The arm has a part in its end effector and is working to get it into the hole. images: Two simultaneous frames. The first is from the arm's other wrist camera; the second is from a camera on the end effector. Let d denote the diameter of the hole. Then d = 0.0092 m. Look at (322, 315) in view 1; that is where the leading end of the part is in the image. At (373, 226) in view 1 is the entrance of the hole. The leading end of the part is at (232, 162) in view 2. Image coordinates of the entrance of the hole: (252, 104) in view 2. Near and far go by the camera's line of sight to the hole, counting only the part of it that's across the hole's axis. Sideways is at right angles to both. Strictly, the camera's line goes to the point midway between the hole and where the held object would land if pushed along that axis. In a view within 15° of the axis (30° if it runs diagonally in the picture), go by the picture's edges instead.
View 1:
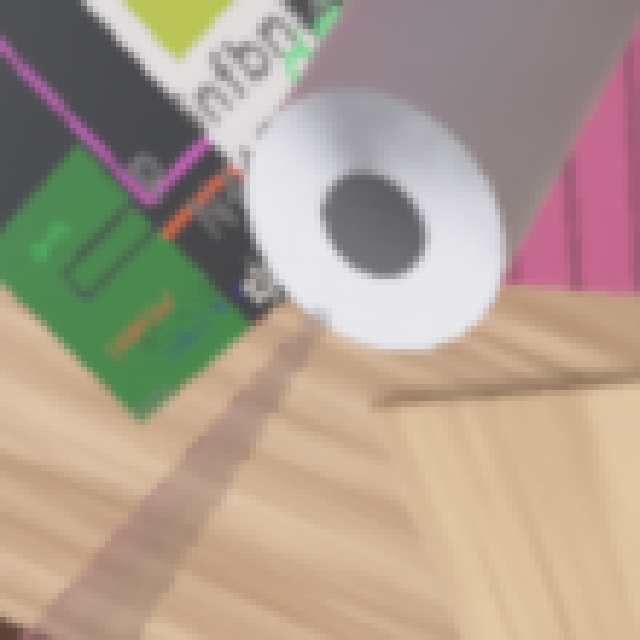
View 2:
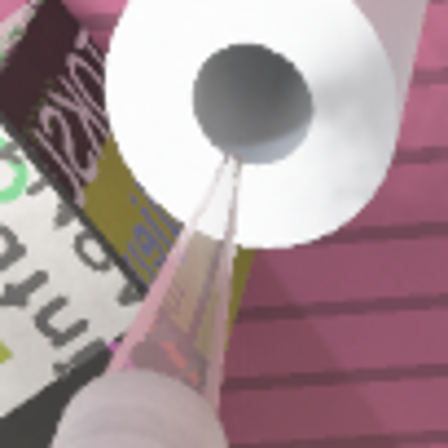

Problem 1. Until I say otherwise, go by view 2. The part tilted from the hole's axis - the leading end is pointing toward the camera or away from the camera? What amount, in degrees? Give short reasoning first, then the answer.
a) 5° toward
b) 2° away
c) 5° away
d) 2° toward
If it were straight, the part would be seen about 24° from end-on
It's seen about 19° from end-on
Its tail end leans 24 - 19 = 5° toward the camera, so its leading end points away from the camera
So: c
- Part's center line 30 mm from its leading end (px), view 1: (135, 568)
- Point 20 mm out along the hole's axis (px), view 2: (214, 216)
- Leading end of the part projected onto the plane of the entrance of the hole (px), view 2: (251, 104)
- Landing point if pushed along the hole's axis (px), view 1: (373, 227)
